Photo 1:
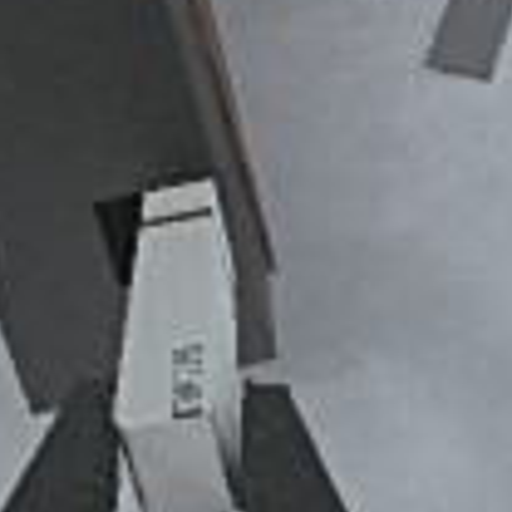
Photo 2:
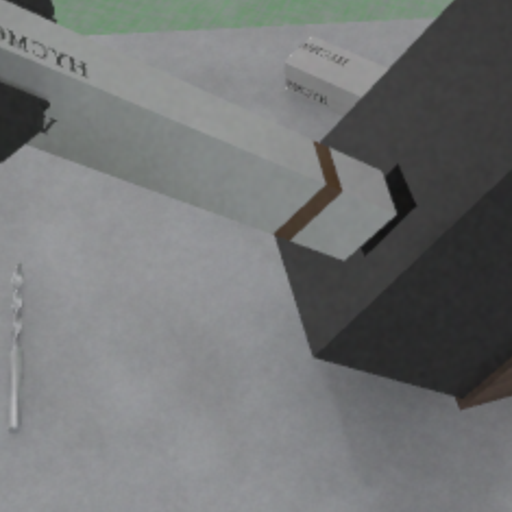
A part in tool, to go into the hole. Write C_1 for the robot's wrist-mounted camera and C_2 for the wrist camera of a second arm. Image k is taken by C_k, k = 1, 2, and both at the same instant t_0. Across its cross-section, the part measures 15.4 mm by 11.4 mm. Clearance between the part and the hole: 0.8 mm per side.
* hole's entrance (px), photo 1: [139, 237]
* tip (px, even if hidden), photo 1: [189, 226]
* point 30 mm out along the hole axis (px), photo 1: [130, 300]
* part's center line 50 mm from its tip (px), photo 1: [184, 347]
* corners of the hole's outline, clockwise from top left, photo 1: [91, 203], [160, 186], [188, 270], [119, 287]
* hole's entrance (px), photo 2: [381, 210]
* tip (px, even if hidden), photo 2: [366, 217]
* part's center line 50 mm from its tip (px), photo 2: [153, 130]
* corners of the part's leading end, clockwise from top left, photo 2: [339, 219], [383, 179], [395, 214], [349, 255]
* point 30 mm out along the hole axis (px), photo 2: [272, 164]
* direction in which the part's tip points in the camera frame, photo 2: [0.68, 0.31, 0.67]
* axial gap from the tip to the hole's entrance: 12.0 mm
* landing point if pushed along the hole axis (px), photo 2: [408, 234]
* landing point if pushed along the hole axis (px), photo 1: [190, 203]

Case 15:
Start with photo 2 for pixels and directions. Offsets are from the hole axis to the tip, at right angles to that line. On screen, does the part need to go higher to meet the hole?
Yes

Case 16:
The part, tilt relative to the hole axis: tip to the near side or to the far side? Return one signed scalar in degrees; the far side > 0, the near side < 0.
0.0

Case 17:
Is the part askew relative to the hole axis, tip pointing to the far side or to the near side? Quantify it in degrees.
0.0°

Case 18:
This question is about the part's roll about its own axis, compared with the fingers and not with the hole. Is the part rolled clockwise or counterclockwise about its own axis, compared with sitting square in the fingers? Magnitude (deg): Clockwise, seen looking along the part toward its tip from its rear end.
counterclockwise, 14.2°

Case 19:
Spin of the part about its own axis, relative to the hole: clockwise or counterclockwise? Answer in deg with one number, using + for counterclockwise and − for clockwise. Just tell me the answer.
-3.6

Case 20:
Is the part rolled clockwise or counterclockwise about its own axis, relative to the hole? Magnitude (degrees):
clockwise, 3.6°

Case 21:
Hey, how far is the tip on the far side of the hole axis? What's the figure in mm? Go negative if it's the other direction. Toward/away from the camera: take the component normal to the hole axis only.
-10.9

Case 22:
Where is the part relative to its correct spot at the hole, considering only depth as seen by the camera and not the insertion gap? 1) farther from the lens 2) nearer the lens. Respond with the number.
2

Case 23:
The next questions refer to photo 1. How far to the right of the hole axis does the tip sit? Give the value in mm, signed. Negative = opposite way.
8.3

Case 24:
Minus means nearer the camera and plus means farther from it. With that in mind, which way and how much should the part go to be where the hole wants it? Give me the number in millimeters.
+7.5 mm

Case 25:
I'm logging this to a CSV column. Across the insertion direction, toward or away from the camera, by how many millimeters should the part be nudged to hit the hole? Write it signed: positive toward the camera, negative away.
-7.5
